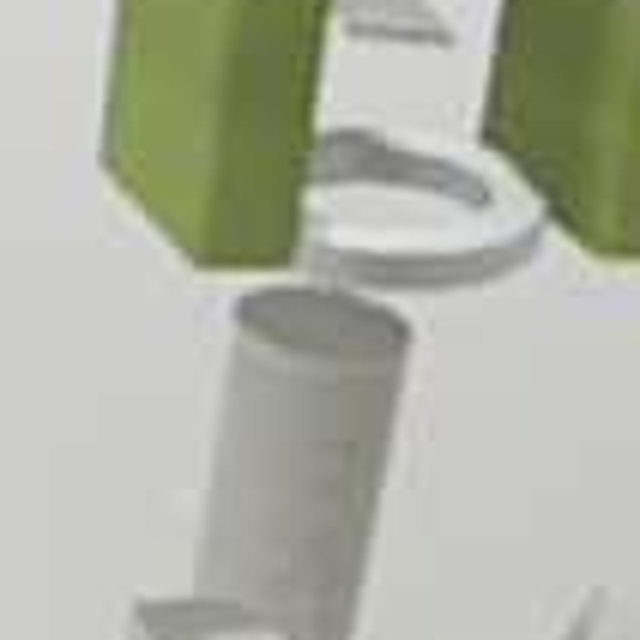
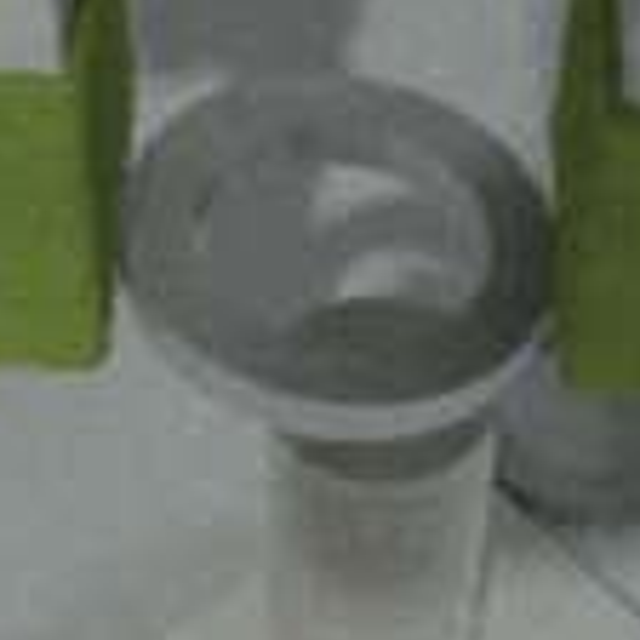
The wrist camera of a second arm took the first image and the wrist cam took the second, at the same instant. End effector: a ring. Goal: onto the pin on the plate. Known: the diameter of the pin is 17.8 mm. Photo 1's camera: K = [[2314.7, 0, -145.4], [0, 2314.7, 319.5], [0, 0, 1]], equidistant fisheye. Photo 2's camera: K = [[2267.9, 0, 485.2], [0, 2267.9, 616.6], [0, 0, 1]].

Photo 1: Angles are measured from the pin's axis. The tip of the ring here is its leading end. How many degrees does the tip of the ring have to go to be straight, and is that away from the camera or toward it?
2°, toward the camera
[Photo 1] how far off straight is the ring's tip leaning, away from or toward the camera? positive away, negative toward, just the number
+2°
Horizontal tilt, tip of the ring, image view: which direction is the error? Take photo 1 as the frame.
Right
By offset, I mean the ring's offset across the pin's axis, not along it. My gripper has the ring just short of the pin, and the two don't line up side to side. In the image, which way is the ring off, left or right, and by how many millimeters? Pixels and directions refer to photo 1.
Right, 4.0 mm
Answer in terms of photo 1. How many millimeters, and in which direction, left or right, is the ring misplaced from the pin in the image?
4.0 mm, right
